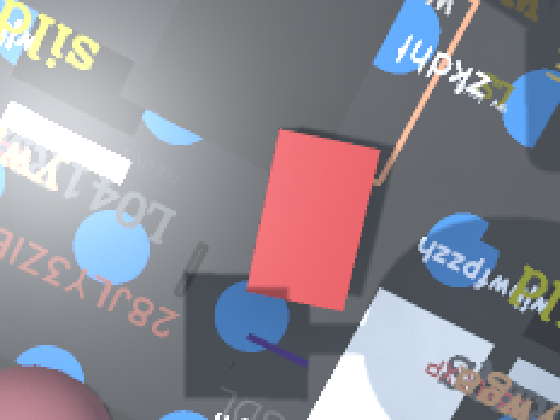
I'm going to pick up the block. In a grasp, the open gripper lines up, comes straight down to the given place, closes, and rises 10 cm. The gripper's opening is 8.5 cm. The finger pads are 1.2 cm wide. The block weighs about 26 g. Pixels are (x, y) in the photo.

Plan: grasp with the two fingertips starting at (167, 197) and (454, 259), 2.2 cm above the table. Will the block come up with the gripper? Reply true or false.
false
